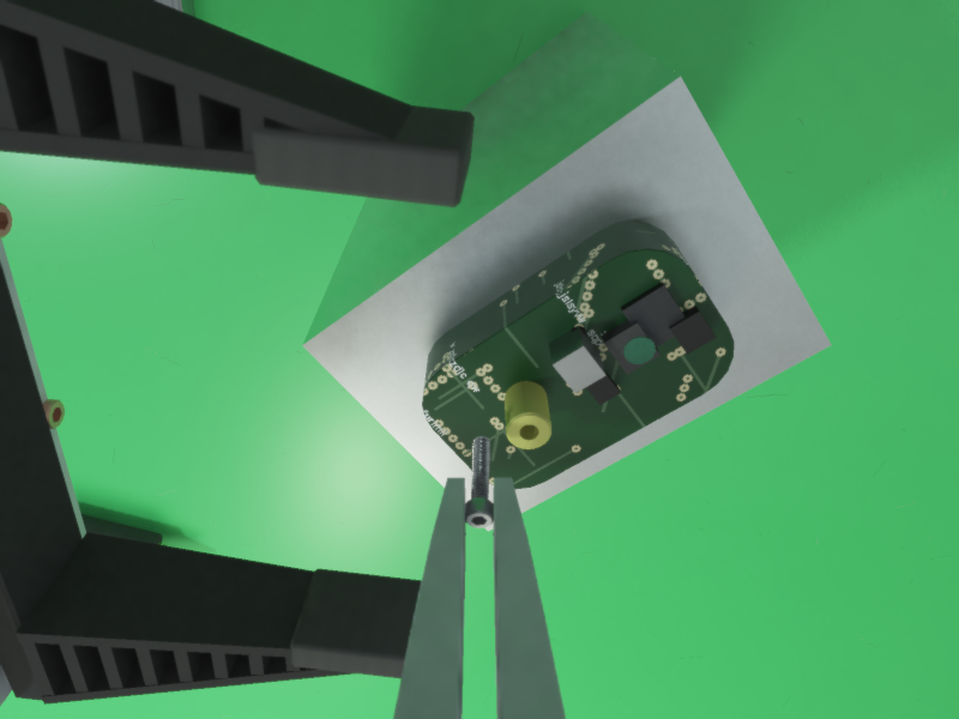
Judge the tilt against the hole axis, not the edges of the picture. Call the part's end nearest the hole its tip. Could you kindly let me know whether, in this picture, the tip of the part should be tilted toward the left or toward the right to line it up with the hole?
The tip should be tilted toward the left.

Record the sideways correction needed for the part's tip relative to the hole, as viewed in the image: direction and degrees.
Left, 2°

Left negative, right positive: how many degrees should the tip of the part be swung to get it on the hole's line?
-2°

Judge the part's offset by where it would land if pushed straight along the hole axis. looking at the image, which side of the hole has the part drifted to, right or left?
left

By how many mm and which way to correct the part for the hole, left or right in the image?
9 mm right

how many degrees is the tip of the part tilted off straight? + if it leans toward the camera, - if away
+11°

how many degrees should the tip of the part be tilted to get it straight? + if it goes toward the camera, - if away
-11°

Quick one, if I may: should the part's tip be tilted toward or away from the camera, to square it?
Away

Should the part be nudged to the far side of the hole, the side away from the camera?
Yes
